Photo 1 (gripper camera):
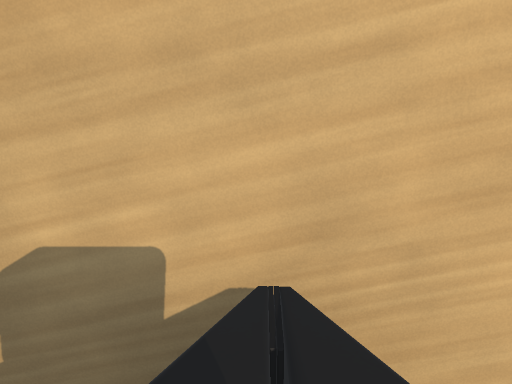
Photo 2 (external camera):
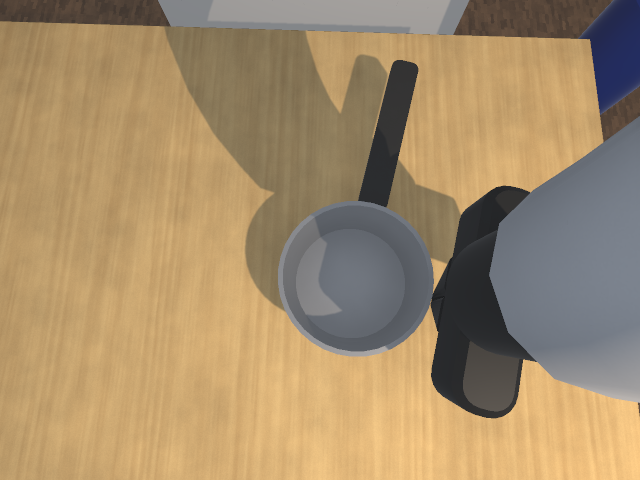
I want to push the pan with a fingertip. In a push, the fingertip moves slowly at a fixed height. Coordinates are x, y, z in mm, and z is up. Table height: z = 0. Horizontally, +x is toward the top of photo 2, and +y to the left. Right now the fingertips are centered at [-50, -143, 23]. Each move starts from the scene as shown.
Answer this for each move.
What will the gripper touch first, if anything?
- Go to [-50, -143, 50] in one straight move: Nothing
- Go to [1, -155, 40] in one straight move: Nothing
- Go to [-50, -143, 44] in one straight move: Nothing
